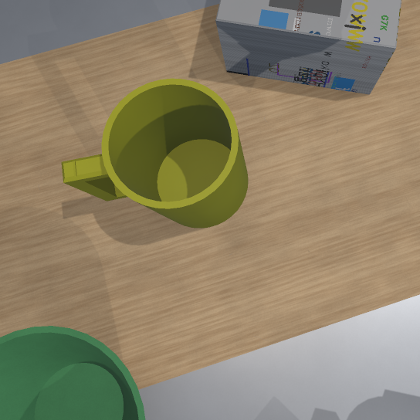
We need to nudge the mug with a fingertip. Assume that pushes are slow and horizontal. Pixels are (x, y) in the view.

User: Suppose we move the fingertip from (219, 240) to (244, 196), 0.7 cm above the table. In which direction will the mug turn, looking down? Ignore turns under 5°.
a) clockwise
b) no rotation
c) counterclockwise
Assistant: c
